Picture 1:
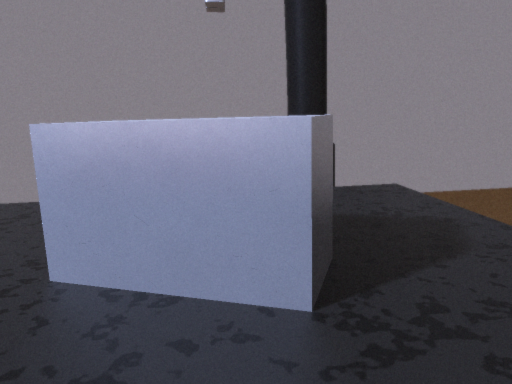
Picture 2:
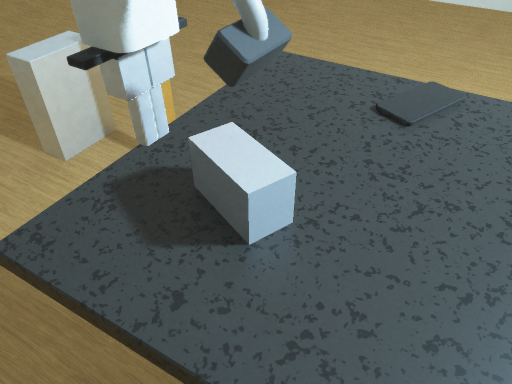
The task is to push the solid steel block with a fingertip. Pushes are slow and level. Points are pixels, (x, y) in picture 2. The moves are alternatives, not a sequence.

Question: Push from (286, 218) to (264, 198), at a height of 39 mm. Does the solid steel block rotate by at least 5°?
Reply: No.

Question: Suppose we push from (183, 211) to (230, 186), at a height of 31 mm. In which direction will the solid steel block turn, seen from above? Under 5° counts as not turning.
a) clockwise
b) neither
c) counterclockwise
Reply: b

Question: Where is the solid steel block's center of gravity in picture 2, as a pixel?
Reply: (240, 179)
